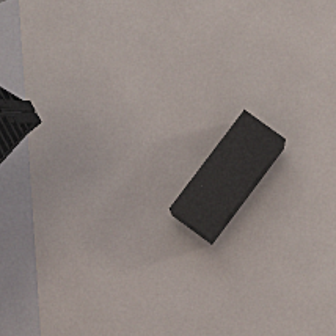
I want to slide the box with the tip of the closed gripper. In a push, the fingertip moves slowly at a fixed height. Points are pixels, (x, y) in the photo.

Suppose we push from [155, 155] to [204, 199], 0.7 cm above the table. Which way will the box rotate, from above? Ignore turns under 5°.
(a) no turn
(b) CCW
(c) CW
b
